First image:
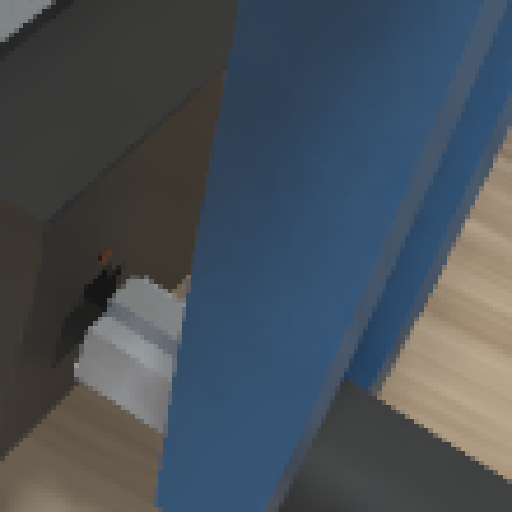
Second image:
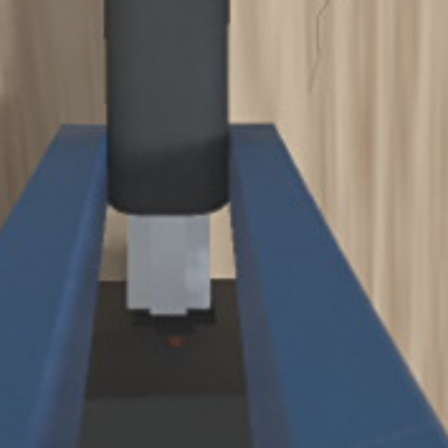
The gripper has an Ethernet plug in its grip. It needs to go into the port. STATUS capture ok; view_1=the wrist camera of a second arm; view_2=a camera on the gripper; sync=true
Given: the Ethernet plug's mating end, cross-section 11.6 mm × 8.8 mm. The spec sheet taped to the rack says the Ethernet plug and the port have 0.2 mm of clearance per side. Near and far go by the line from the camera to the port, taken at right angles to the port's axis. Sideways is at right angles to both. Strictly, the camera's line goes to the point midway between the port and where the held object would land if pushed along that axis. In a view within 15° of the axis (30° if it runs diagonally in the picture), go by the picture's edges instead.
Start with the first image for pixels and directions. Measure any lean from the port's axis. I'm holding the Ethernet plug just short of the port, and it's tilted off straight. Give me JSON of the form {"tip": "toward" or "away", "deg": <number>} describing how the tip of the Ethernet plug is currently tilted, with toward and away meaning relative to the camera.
{"tip": "toward", "deg": 2}
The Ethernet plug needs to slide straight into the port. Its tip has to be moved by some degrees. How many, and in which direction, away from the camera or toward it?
2 degrees, away from the camera.
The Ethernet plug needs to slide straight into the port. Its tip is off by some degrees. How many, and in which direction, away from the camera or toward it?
2 degrees, toward the camera.
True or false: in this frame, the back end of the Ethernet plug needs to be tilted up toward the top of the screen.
True
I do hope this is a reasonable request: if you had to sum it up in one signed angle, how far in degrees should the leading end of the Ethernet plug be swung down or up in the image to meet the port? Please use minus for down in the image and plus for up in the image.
-3°
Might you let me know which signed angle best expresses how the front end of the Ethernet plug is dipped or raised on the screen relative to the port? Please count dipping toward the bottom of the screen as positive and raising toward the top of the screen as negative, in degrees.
-3°
